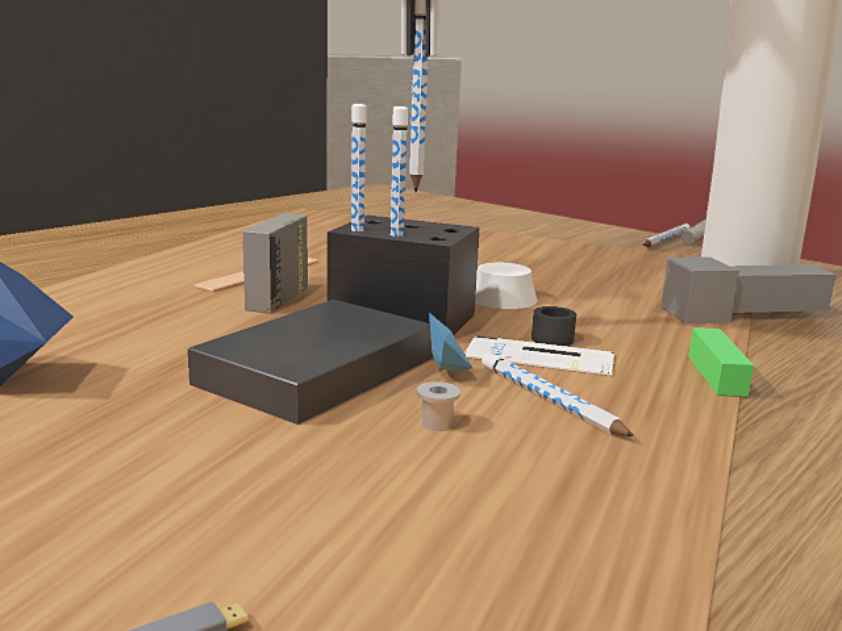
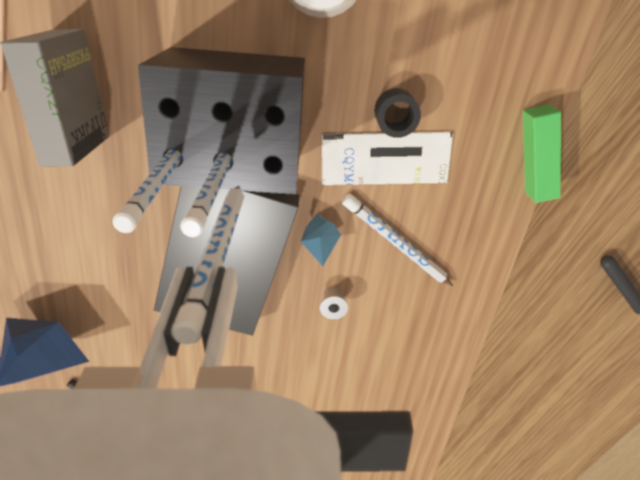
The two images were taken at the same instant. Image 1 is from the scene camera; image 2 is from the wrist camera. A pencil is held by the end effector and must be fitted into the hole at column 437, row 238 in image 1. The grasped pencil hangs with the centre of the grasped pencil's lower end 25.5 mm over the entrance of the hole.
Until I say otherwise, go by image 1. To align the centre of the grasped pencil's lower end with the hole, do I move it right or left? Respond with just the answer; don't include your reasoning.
Right
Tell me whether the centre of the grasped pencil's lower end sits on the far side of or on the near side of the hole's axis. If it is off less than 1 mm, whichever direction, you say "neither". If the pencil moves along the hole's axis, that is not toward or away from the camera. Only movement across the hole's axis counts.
Far side
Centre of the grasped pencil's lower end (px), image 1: [415, 192]
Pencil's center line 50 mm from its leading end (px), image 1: [419, 100]
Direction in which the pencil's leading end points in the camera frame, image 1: [-0.04, 0.95, 0.32]
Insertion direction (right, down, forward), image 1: [-0.04, 0.95, 0.32]
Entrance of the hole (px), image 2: [273, 165]
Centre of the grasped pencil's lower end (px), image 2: [238, 186]
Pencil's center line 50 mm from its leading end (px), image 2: [219, 239]
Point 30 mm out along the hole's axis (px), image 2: [267, 188]
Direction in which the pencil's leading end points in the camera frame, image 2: [-0.01, -0.49, 0.87]
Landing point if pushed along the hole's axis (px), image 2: [245, 166]
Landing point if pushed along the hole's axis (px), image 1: [414, 236]
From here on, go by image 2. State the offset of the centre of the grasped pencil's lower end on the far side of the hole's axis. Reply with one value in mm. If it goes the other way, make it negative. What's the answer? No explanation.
+5.0
